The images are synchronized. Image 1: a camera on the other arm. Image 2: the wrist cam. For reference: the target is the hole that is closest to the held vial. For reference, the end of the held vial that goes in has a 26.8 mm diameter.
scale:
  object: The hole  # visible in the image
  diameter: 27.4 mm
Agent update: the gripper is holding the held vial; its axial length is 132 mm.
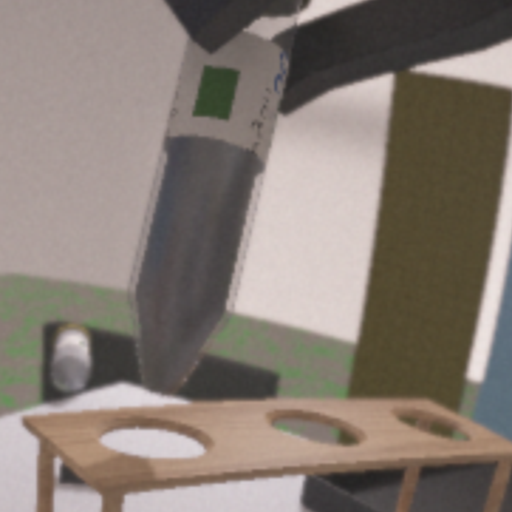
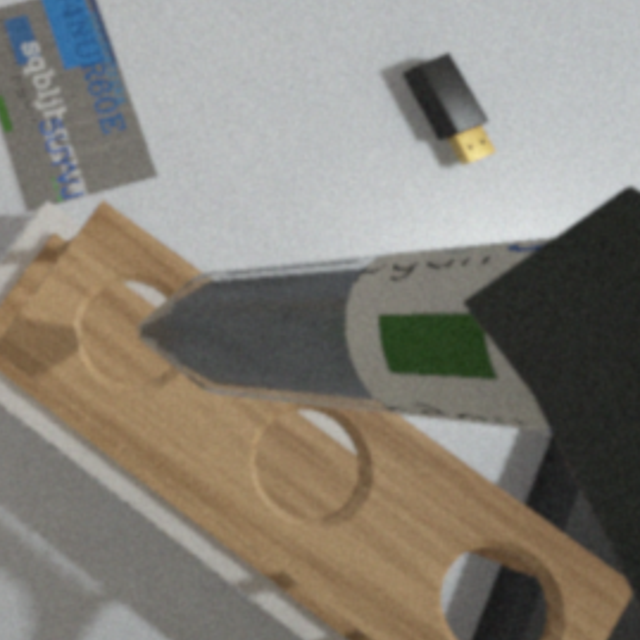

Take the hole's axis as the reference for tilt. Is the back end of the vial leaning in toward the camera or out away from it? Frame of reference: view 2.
away
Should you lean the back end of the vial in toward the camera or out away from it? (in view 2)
toward
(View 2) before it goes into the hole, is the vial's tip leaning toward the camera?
yes
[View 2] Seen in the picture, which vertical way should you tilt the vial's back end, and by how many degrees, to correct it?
Up, 2°
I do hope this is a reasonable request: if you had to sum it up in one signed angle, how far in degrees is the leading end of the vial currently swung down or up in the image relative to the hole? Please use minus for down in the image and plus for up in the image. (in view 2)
+2°
